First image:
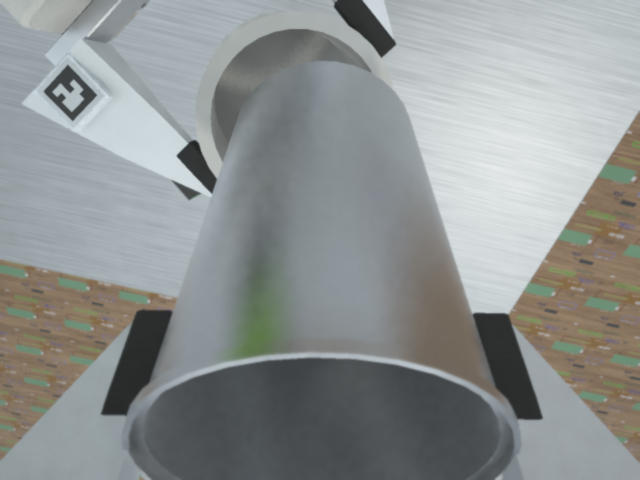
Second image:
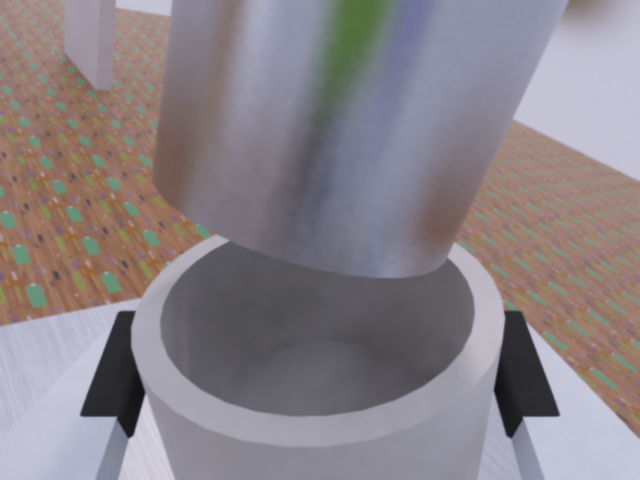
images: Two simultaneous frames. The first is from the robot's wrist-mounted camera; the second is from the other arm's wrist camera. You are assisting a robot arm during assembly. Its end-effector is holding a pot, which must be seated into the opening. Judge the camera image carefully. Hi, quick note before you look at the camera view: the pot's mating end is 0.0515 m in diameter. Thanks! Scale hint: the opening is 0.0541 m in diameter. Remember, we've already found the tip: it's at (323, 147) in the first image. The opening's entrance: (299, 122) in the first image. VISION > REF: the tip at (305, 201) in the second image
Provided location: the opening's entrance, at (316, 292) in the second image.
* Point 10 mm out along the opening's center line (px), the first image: (303, 129)
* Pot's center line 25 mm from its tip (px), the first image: (323, 201)
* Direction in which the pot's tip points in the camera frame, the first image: [0.01, -0.68, 0.73]
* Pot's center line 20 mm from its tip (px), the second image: (339, 86)
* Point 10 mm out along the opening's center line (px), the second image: (312, 244)
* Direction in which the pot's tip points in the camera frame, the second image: [-0.28, 0.89, 0.37]
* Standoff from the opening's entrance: 14.8 mm
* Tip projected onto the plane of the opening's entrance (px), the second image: (311, 271)
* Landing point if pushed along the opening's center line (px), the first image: (315, 136)
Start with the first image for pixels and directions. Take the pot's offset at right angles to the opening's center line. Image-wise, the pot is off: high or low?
Low
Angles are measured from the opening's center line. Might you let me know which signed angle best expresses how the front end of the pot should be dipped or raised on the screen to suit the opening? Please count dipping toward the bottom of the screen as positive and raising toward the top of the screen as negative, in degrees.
+18.2°
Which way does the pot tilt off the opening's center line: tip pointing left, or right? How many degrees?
9.3 degrees right
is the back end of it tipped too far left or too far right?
left
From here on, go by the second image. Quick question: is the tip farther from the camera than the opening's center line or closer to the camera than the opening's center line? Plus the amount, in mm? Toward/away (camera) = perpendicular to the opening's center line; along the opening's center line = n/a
6.7 mm farther
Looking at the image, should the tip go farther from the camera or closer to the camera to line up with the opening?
Closer
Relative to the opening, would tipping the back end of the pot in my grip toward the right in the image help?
No
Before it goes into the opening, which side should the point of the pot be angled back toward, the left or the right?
It should be angled back toward the right.
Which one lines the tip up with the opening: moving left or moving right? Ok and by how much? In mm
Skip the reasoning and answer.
0.7 mm right
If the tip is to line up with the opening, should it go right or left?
Right
